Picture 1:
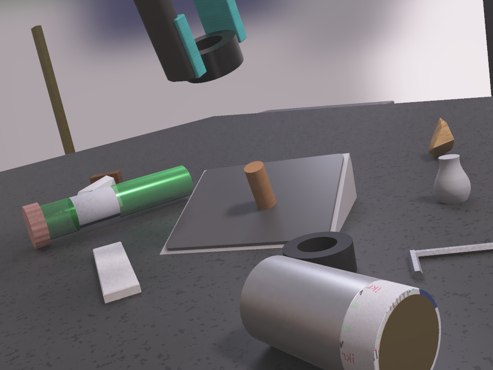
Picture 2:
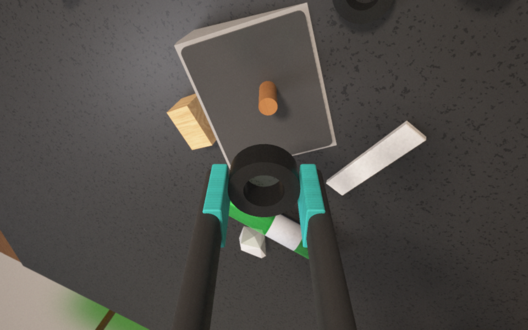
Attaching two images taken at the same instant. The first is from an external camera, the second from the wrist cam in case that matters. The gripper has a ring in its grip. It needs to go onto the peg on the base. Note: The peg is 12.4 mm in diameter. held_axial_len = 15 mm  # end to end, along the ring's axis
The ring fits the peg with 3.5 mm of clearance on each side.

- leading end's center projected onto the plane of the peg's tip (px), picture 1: (249, 164)
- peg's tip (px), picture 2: (268, 106)
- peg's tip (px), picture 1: (253, 166)
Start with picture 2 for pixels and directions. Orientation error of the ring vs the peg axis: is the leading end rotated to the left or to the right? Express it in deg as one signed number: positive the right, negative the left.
0
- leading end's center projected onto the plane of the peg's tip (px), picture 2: (264, 113)
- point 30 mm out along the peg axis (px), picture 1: (238, 124)
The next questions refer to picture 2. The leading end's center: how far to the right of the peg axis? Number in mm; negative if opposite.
-2.3
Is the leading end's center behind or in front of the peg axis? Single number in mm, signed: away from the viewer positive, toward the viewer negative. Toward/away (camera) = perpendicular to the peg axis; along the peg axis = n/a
+4.8
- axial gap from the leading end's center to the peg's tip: 64.3 mm
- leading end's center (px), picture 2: (264, 171)
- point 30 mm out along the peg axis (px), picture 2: (268, 129)
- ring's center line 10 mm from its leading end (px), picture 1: (208, 51)
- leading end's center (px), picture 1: (214, 68)
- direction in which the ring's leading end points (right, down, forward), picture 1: [0.31, 0.80, 0.52]
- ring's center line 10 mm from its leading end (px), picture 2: (264, 184)
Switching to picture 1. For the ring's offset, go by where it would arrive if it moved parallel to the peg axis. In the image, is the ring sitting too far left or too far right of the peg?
Left
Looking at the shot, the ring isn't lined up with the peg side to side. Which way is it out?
Left
